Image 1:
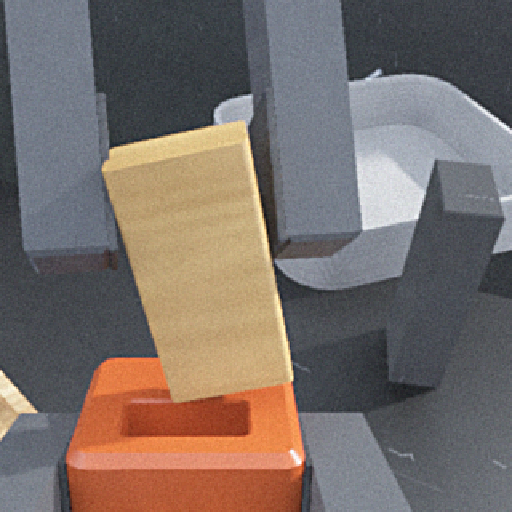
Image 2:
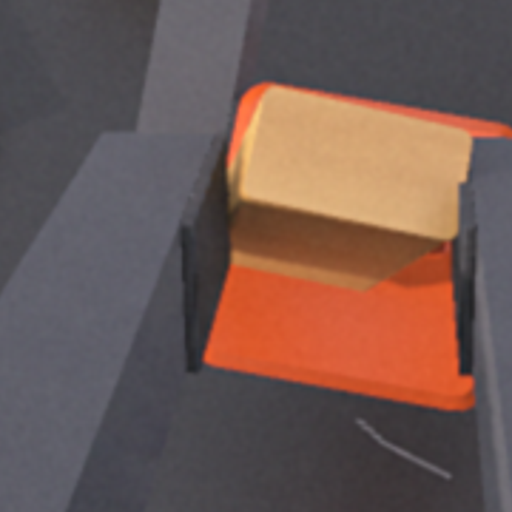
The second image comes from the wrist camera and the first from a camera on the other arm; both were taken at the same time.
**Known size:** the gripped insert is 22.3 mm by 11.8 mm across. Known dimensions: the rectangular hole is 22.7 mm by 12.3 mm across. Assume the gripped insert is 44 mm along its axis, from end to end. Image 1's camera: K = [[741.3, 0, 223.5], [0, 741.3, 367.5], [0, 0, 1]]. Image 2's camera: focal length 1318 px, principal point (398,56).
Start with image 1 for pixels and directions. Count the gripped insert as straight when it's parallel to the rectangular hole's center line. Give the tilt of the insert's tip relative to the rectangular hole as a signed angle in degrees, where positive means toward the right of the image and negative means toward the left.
+12°
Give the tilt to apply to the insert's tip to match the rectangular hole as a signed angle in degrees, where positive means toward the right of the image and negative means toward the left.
-12°
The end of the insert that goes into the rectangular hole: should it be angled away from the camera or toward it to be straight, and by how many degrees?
Toward the camera, 6°
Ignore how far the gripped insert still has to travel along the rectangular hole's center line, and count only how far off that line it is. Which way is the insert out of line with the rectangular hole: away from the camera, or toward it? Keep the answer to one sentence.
It is out of line away from the camera.
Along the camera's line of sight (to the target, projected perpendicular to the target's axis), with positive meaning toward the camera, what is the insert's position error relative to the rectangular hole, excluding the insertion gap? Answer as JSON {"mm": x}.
{"mm": -6.7}
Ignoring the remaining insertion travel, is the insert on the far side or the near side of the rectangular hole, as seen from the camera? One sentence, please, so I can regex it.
It is on the far side.
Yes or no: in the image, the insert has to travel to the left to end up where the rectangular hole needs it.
Yes
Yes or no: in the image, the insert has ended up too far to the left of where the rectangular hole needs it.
No
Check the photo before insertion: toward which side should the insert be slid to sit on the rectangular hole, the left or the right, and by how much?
The left, 8.5 mm
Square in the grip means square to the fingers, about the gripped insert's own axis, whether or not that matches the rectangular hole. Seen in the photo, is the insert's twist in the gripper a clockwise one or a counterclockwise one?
It's a clockwise twist.
